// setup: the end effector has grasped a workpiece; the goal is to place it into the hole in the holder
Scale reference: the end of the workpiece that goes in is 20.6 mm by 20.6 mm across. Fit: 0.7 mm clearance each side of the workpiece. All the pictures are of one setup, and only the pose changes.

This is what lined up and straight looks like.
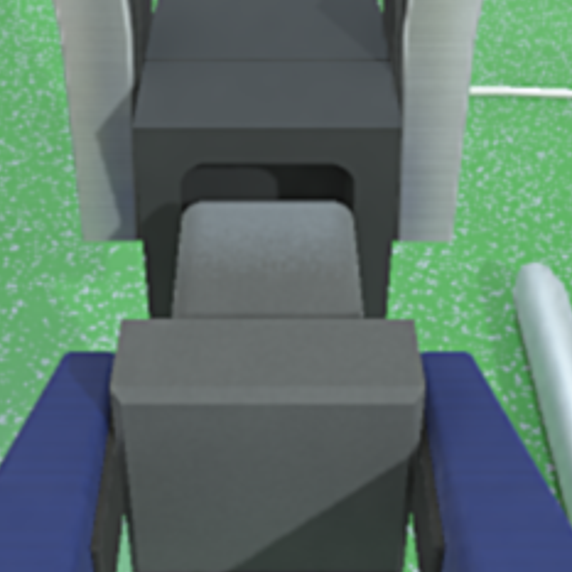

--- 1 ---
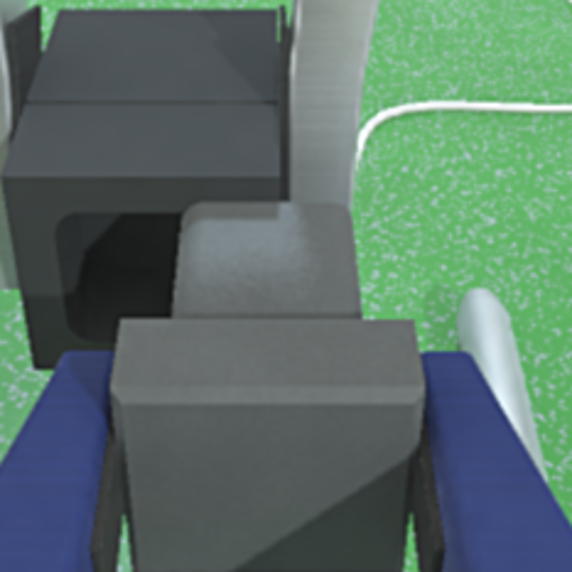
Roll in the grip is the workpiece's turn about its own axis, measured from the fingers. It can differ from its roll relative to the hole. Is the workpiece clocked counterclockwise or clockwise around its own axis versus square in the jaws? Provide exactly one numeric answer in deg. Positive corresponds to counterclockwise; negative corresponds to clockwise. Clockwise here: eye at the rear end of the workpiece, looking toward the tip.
0

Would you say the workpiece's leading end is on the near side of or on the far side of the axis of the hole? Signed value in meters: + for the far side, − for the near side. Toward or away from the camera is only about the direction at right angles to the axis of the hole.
-0.0035

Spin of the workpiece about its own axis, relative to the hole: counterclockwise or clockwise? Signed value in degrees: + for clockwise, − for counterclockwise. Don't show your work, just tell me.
0

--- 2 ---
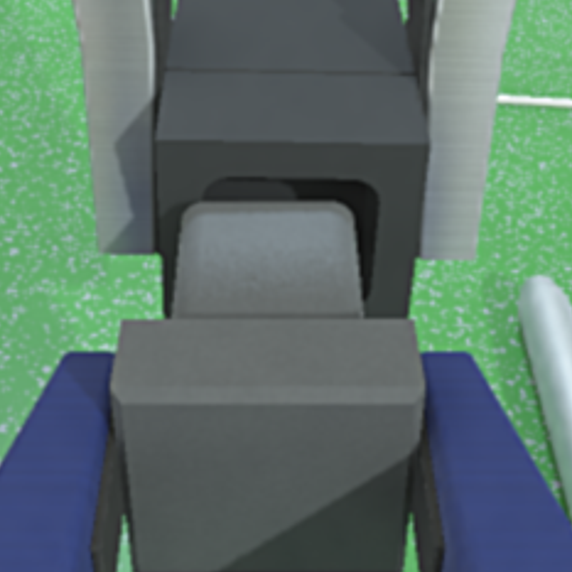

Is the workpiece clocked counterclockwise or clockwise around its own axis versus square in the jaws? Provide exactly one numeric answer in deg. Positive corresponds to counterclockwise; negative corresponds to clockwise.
0

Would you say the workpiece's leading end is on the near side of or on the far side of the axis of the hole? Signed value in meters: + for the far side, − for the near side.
0.0001

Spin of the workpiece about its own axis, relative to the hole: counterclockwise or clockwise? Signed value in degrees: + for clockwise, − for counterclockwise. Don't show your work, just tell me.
-1
